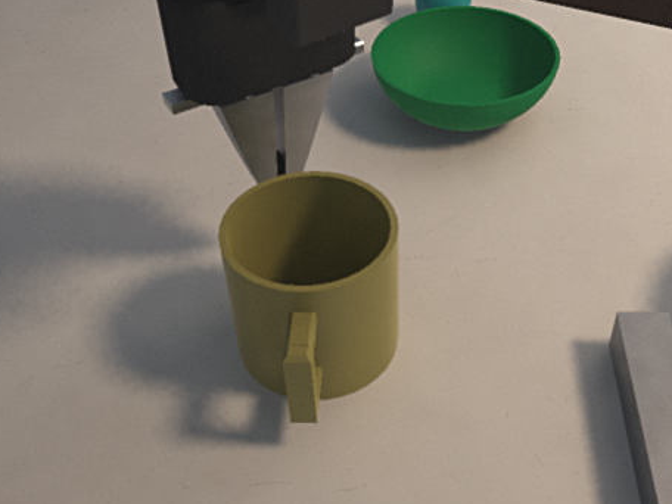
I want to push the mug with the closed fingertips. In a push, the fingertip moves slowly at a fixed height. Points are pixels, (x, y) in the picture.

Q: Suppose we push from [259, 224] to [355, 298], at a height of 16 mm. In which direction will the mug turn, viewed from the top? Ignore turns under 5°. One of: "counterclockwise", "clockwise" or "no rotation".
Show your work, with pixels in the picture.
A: In the picture, it goes mostly right.
The center of mass is at [313, 302]. Projected to the push's height, it's at [315, 324].
The push's line passes above the center of mass.
Pushing right, above the center of mass, turns it clockwise.
Answer: clockwise
